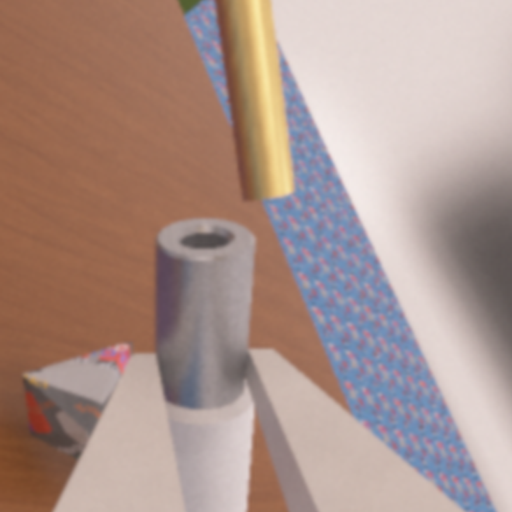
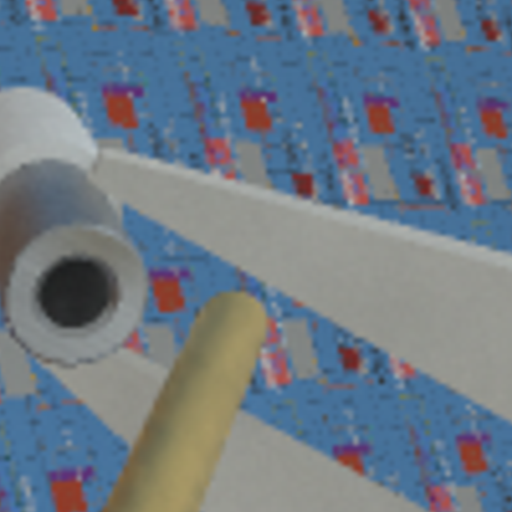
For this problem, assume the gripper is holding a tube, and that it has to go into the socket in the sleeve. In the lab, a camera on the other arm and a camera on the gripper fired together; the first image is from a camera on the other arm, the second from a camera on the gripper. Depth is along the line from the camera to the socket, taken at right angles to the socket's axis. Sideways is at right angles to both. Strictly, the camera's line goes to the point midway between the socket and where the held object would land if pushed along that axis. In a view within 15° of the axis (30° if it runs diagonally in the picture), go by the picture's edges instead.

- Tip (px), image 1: (268, 195)
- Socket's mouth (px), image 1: (204, 237)
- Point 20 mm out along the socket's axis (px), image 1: (210, 84)
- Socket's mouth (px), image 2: (75, 296)
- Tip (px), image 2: (232, 325)
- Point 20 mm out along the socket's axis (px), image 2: (108, 371)
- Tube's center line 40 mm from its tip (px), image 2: (156, 498)
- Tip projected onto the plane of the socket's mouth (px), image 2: (211, 291)
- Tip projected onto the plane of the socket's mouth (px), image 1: (262, 269)
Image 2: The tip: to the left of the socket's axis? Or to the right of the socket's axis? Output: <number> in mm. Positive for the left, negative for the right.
-10.6
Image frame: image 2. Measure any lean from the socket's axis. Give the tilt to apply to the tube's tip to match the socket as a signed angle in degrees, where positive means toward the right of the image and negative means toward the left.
-16°
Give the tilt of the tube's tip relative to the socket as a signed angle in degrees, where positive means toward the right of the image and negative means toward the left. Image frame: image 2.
+16°
